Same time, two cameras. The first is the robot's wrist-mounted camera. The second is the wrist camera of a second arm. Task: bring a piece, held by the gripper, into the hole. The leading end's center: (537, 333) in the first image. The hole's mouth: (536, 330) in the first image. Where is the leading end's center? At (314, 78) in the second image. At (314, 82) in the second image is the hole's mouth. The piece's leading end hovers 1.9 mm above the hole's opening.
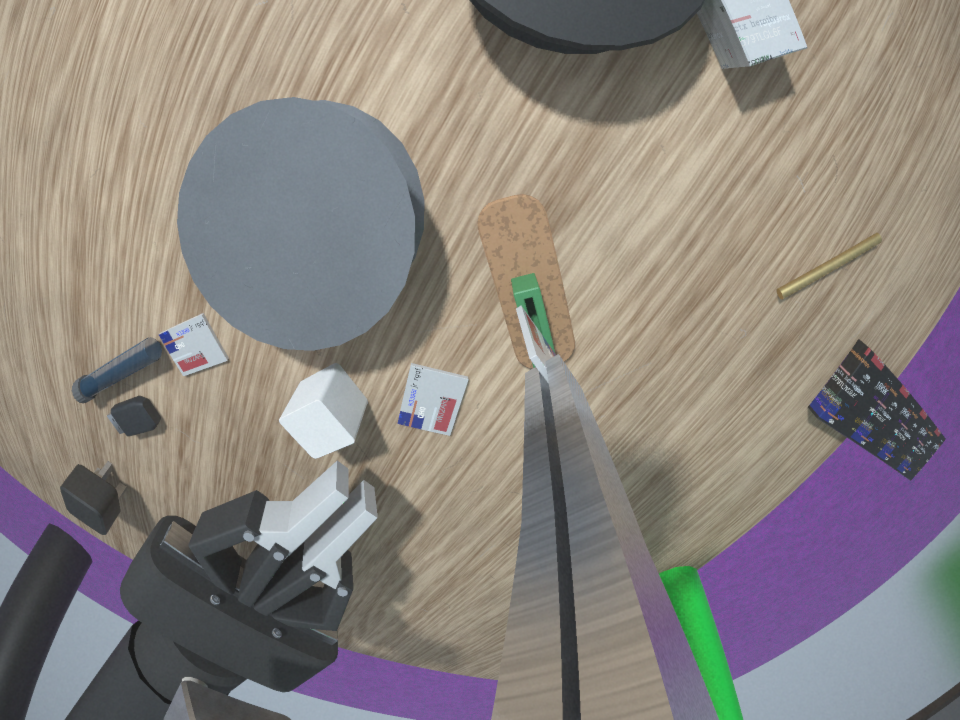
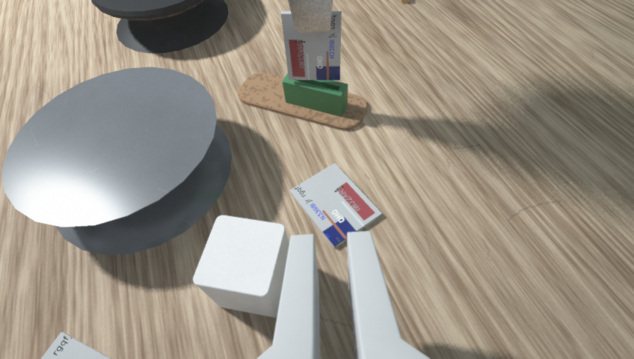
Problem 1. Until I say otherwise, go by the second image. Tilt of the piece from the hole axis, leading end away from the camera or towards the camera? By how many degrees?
2 degrees towards

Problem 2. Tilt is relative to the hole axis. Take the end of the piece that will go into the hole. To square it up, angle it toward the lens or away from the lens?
Away from the lens

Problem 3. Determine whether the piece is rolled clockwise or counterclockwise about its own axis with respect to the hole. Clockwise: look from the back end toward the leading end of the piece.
Counterclockwise

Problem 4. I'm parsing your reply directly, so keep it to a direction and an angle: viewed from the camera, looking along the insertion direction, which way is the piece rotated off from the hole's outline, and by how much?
counterclockwise 19°

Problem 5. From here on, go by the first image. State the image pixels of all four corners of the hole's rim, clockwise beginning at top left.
(524, 299), (532, 297), (547, 359), (540, 361)

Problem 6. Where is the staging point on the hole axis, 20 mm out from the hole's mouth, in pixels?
(544, 361)

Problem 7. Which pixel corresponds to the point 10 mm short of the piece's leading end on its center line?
(542, 347)

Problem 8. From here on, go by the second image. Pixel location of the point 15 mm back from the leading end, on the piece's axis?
(313, 50)

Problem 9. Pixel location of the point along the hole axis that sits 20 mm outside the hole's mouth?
(311, 45)

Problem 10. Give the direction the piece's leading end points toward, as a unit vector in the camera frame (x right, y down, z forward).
[0.03, 0.59, 0.80]

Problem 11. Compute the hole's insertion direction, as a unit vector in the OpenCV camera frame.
[0.05, 0.56, 0.83]

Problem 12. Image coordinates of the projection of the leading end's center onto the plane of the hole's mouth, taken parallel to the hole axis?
(314, 82)

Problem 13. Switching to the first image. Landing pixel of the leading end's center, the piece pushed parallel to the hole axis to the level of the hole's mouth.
(536, 330)
